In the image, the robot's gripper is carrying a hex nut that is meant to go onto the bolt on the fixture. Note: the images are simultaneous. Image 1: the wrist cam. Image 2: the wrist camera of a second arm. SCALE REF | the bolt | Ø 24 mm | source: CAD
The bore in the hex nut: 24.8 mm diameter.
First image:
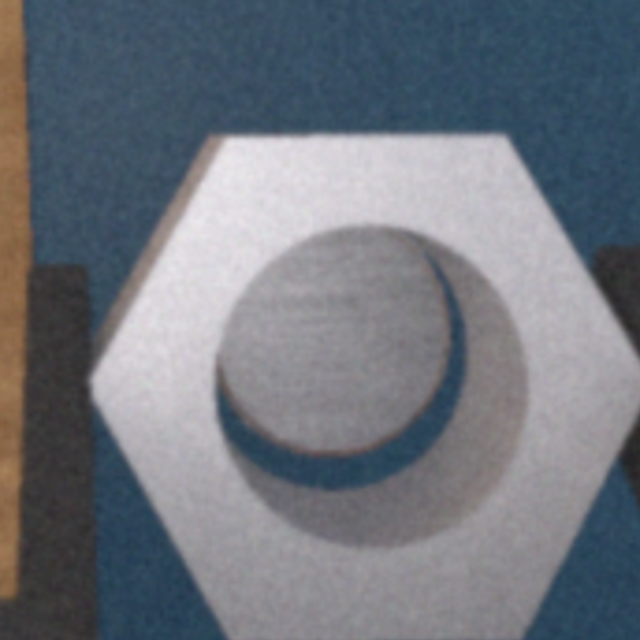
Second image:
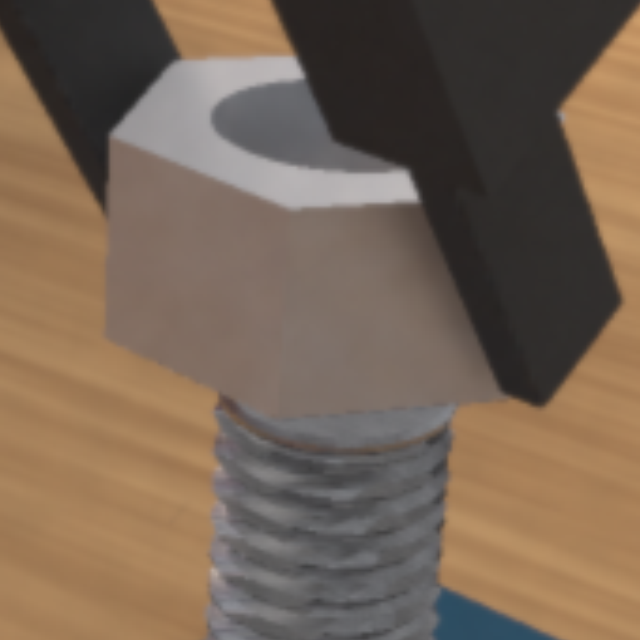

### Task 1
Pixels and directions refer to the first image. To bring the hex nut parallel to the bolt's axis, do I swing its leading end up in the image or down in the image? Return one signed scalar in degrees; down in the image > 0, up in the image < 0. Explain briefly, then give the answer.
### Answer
Leading end at (332, 349)
20 mm back along its center line: (370, 384)
If it were straight, that would be at (371, 385)
The difference has a component of 1.0 px up in the image
At about 13.11 px/mm, that's 1.0 / 13.11 = 0.1 mm
Its rear end leans asin(0.1 / 20) = 0° that way
=> 0
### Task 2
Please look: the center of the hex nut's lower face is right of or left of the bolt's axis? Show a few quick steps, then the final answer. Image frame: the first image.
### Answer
Leading end at (332, 349), bolt at (330, 333)
Gap along the axis ≈ 6.6 mm
Pushed straight on, it lands at (321, 340)
Its miss has a component of 9.3 px left
Scale that way ≈ 10.49 px/mm
Offset = 9.3 / 10.49 = 0.9 mm
=> left
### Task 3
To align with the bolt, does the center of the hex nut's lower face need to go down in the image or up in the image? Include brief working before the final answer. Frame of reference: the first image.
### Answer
Leading end at (332, 349), bolt at (330, 333)
Gap along the axis ≈ 6.6 mm
Pushed straight on, it lands at (321, 340)
Its miss has a component of 7.0 px down in the image
Scale that way ≈ 10.78 px/mm
Offset = 7.0 / 10.78 = 0.6 mm
=> up
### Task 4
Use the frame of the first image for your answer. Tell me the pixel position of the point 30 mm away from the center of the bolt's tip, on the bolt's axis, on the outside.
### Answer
(390, 383)
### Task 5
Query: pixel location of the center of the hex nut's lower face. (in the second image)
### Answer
(330, 323)
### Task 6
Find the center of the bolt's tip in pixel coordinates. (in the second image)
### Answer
(337, 386)
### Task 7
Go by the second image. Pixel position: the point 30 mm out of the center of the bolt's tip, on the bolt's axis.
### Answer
(357, 94)
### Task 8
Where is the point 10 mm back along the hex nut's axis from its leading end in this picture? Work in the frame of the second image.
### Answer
(336, 227)
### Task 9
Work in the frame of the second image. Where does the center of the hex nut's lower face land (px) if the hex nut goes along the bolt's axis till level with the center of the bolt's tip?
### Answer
(326, 385)
